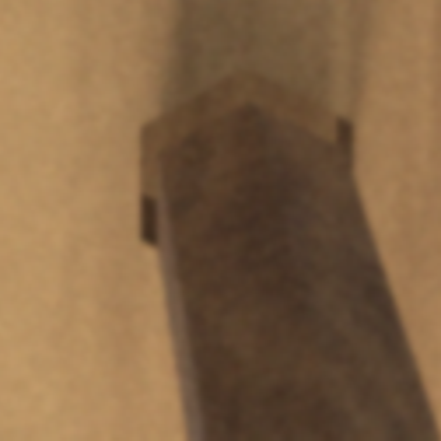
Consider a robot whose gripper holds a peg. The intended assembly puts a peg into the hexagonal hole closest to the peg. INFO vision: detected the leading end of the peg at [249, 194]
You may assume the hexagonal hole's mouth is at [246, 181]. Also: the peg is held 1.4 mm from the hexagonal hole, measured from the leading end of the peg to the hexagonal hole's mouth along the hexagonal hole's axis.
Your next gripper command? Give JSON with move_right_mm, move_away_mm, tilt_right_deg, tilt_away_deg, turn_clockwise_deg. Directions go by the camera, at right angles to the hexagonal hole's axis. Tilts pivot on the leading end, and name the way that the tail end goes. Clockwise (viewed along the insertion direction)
{"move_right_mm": 0.0, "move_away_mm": 0.0, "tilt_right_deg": 0, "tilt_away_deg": 0, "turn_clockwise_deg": 0}
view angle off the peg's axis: 28 deg
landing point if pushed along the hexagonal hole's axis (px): [245, 181]
